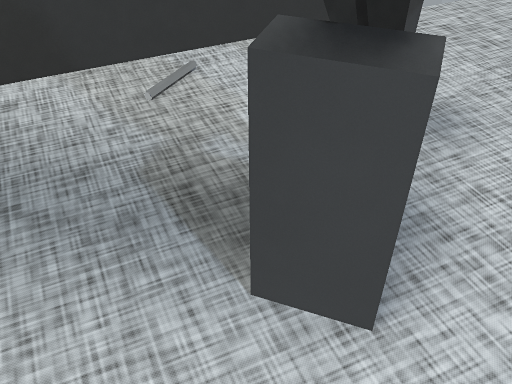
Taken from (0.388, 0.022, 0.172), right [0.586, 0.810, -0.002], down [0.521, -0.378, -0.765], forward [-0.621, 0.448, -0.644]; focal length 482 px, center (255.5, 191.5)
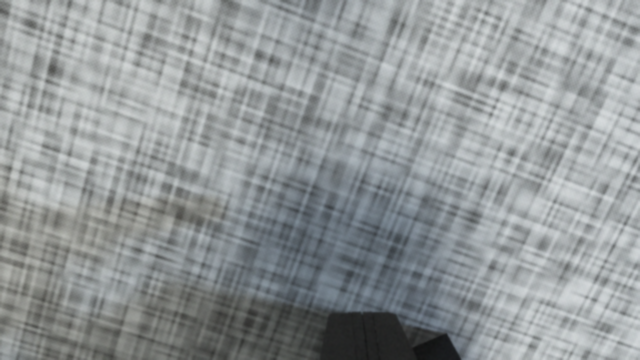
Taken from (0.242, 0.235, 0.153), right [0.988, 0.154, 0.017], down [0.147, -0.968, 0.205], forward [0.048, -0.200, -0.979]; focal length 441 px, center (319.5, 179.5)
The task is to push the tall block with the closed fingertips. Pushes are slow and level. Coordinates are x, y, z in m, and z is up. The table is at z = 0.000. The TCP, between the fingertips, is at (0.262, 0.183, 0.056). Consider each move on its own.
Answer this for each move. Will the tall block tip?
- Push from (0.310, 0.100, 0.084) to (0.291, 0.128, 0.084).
Yes.
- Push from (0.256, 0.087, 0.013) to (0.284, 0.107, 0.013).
No.
